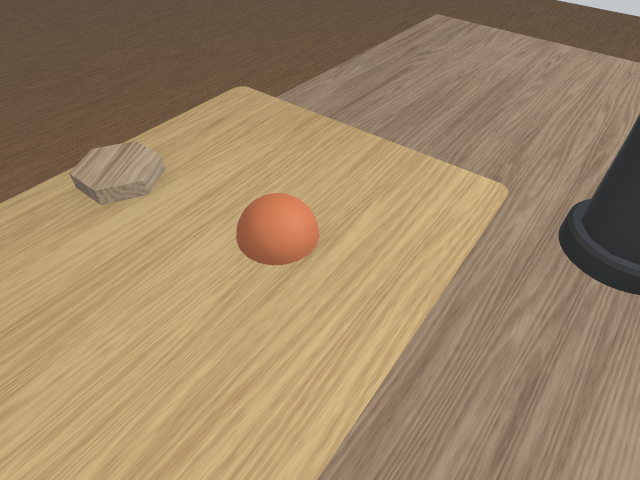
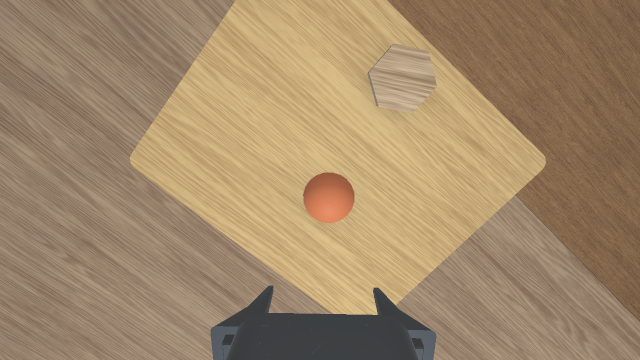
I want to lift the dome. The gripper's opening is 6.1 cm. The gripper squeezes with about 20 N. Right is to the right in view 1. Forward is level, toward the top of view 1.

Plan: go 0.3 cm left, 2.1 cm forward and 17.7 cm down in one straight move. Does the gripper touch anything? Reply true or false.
false
